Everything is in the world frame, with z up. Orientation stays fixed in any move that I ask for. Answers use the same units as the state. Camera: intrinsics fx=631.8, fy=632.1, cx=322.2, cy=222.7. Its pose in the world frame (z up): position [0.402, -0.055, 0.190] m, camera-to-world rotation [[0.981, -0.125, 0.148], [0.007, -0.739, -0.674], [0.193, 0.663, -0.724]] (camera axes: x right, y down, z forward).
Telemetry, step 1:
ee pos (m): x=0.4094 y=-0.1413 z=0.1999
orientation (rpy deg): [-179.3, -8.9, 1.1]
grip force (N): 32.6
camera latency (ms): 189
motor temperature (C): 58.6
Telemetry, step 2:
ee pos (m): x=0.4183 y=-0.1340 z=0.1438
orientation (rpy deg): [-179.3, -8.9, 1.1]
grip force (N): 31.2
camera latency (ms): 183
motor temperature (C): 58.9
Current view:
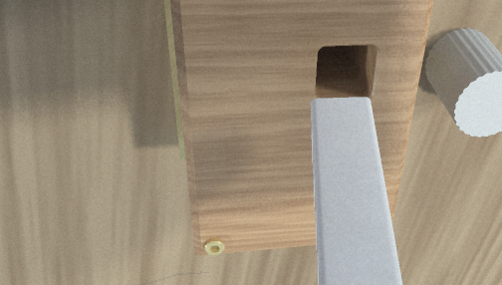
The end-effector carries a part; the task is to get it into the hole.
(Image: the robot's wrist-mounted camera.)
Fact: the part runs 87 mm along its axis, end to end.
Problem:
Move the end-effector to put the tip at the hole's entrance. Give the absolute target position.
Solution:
x=0.4225 y=-0.1302 z=0.1307
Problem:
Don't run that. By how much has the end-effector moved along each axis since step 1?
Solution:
x=0.0089 y=0.0073 z=-0.0561
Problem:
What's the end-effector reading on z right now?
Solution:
0.1438
